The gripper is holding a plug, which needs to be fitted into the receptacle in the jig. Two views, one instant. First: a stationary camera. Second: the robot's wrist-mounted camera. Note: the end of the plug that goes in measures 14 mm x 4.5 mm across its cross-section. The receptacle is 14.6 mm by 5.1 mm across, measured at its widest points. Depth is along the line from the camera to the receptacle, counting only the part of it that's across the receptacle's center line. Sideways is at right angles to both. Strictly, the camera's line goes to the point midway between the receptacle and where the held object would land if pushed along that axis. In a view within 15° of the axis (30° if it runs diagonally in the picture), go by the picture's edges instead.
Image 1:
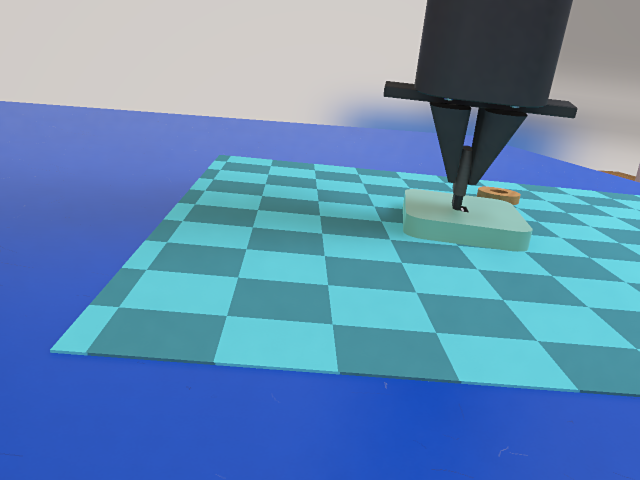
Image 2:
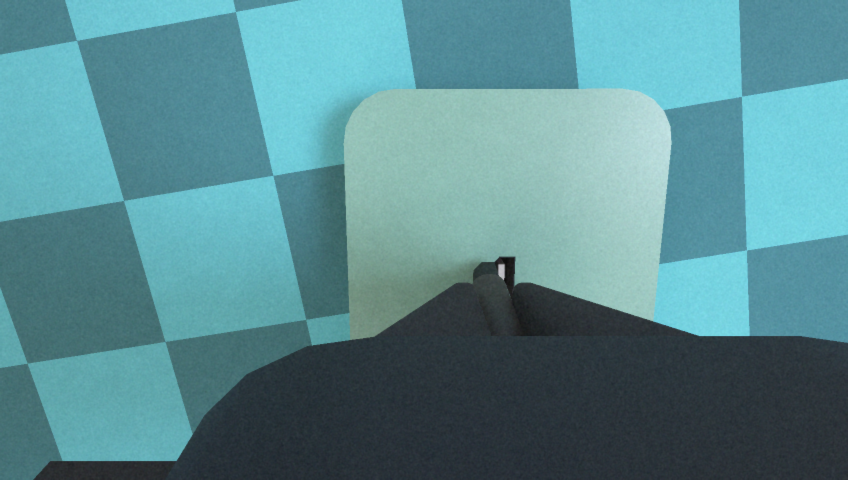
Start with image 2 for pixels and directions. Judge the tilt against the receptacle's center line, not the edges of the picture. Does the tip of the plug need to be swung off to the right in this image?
No.

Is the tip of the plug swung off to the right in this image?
Yes.

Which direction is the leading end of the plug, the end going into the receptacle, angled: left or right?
right

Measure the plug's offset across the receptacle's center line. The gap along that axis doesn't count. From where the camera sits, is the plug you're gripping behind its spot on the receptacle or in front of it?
In front

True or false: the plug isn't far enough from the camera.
True

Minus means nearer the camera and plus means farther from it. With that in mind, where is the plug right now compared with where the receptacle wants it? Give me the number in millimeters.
-2 mm

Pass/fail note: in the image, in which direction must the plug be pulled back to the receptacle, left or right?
Right

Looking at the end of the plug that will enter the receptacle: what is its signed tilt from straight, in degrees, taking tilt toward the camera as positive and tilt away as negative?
7°

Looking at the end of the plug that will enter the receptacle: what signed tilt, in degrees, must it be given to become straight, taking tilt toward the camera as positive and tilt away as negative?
-7°
